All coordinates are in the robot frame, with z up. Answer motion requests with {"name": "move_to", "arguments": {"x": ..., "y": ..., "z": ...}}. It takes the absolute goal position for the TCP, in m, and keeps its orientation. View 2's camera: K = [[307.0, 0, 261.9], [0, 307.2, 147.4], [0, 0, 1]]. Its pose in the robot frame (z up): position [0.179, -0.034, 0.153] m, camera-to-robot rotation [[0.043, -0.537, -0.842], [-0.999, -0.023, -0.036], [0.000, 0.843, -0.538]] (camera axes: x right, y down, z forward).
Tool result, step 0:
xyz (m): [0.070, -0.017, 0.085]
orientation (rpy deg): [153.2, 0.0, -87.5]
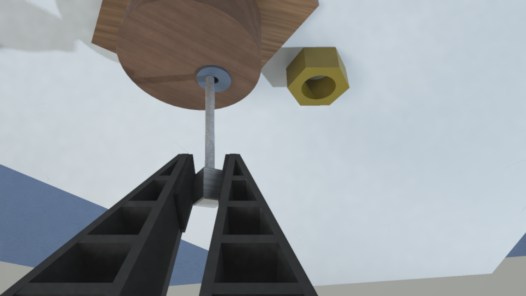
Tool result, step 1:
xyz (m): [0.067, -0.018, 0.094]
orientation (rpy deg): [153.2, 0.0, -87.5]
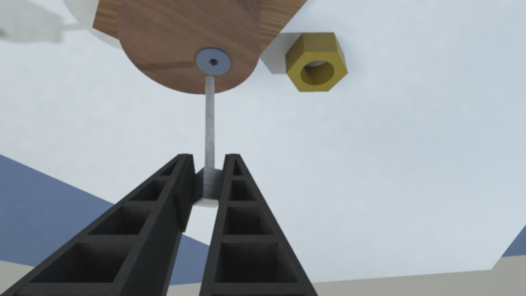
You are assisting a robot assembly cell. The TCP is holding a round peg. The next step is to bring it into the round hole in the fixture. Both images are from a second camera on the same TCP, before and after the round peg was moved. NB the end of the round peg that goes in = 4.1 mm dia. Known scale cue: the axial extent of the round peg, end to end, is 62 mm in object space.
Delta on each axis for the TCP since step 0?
[-0.003, -0.001, 0.009]

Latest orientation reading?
[153.2, 0.0, -87.5]
